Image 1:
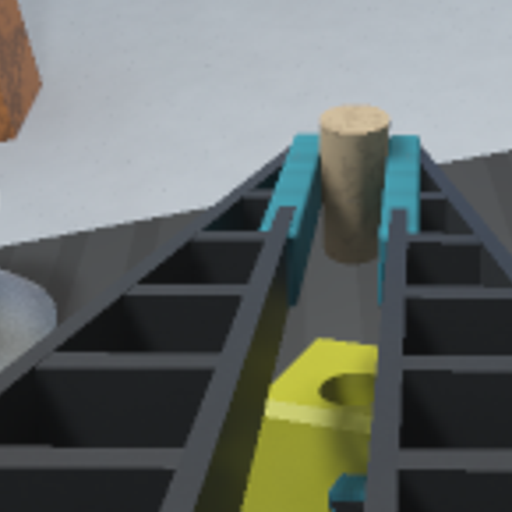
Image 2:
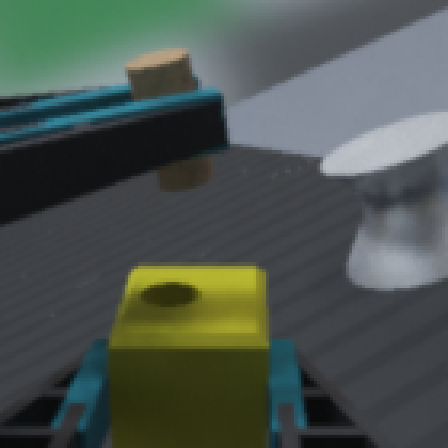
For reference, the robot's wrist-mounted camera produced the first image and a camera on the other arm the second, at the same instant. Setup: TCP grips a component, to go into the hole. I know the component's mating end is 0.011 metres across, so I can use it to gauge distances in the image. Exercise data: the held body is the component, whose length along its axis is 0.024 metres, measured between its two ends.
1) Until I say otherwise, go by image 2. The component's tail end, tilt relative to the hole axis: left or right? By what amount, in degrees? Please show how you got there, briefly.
Tip at (187, 180)
20 mm back along its center line: (161, 78)
If it were straight, that would be at (185, 74)
The difference has a component of 23.9 px left
At about 5.57 px/mm, that's 23.9 / 5.57 = 4.3 mm
Its tail end leans asin(4.3 / 20) = 12° that way, so its tip points right
=> left, 12°

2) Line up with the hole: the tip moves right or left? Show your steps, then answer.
Tip at (187, 180), hole at (170, 294)
Gap along the axis ≈ 22.4 mm
Pushed straight in, it lands at (189, 290)
Its miss has a component of 19.0 px right
Scale that way ≈ 5.17 px/mm
Offset = 19.0 / 5.17 = 3.7 mm
=> left

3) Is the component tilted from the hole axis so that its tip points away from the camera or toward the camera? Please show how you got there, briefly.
If it were straight, the component would be seen about 74° from end-on
It's seen about 71° from end-on
Its tail end leans 74 - 71 = 3° toward the camera, so its tip points away from the camera
=> away
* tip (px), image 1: (354, 247)
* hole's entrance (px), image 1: (354, 388)
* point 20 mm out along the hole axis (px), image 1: (354, 269)
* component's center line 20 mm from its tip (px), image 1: (354, 139)
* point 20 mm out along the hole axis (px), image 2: (167, 195)
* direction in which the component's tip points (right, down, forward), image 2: [0.21, 0.91, 0.35]
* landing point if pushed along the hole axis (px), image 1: (353, 378)

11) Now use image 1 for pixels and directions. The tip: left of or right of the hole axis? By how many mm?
left, 0.1 mm
